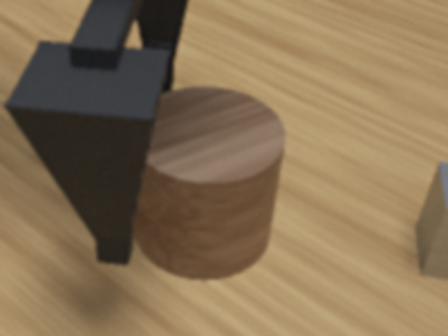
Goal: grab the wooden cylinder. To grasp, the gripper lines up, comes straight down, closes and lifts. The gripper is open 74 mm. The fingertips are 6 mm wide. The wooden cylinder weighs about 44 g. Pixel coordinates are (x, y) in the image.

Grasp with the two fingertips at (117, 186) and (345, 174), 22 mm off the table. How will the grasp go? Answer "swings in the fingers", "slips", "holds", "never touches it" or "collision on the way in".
holds
